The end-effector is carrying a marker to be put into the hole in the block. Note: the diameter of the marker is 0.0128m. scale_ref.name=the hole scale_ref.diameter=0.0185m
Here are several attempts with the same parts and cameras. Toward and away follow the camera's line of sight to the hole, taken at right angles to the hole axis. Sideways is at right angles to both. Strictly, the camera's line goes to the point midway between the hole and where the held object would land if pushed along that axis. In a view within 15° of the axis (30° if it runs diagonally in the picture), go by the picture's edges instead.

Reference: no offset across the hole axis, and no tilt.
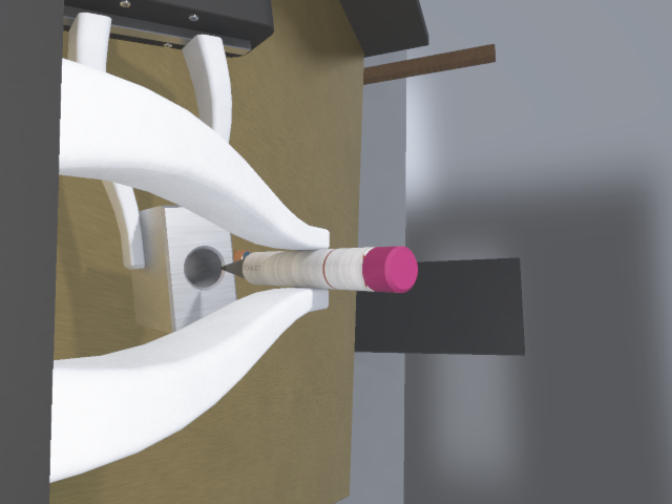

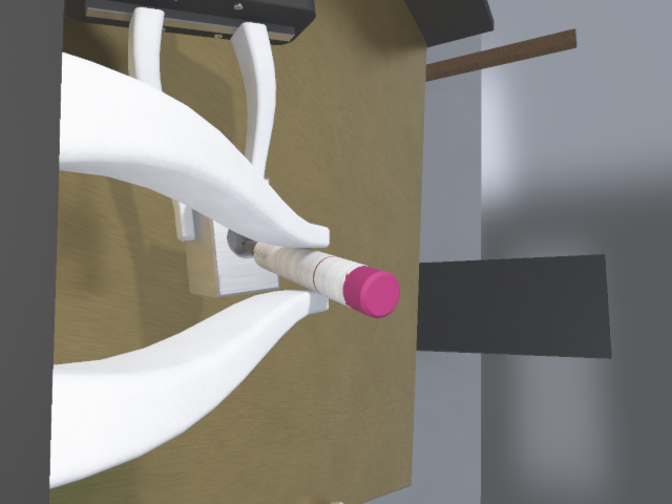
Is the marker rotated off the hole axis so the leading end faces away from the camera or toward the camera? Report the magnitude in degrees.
away, 2°
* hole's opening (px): (247, 237)

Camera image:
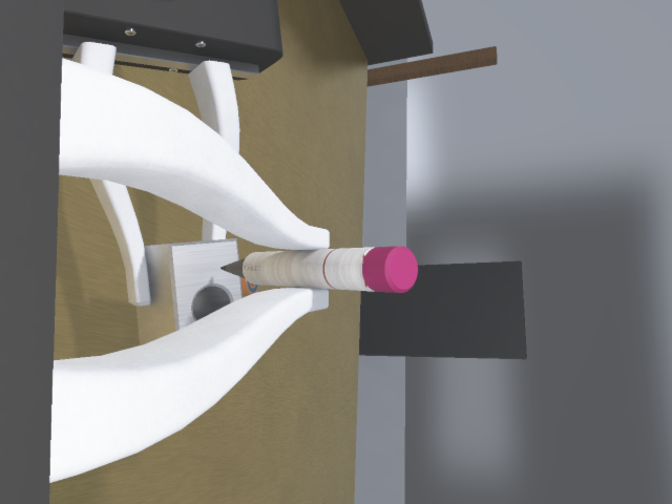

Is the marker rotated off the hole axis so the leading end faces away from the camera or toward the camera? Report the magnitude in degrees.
0°
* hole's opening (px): (213, 306)

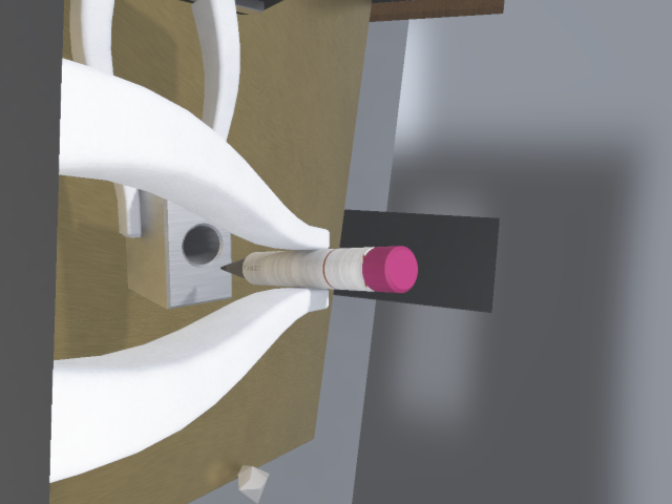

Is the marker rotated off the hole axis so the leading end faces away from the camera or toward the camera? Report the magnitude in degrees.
away, 5°
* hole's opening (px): (203, 245)

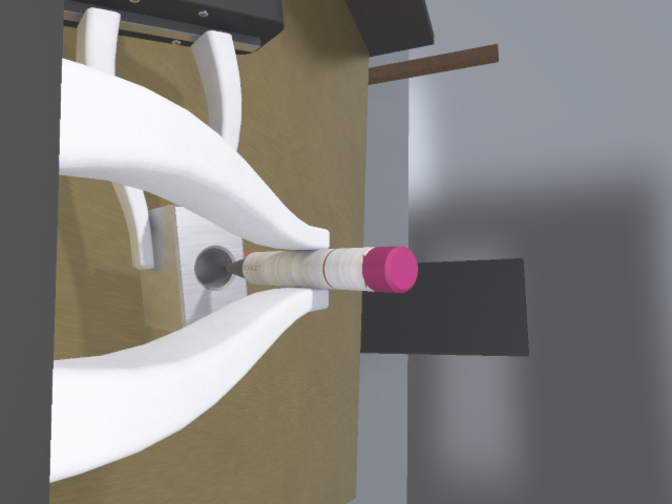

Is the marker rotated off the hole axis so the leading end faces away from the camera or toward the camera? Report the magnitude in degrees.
0°
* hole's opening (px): (216, 268)

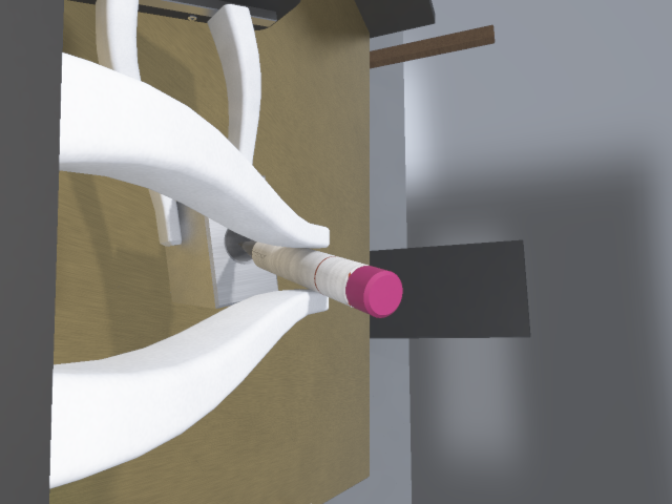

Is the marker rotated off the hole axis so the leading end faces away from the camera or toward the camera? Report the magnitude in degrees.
away, 8°
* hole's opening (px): (244, 241)

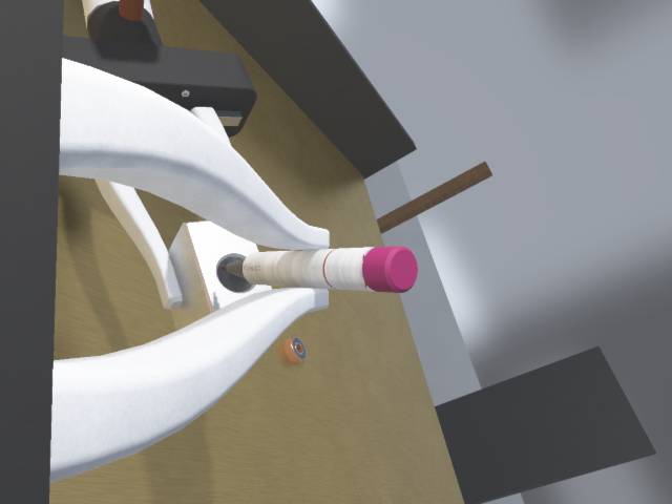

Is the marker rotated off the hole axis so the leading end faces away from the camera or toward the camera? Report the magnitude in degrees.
away, 15°
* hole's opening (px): (237, 272)
